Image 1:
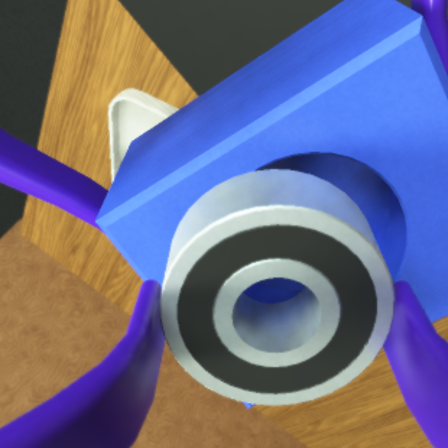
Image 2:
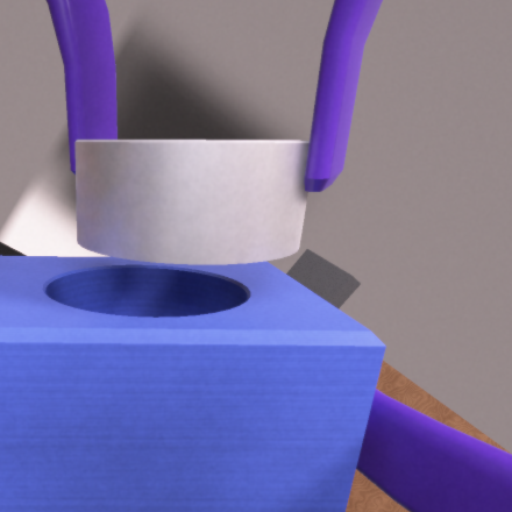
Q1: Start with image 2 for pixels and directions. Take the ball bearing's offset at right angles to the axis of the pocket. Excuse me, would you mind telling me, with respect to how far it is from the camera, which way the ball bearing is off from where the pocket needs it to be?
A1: Too near the camera
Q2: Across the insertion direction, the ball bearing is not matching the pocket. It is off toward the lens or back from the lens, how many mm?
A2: Toward the lens, 3.9 mm.
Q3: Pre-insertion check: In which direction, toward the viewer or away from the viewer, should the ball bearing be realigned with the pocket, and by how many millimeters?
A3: Away from the viewer, 3.9 mm
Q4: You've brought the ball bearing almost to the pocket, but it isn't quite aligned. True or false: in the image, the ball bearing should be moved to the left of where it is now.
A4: True
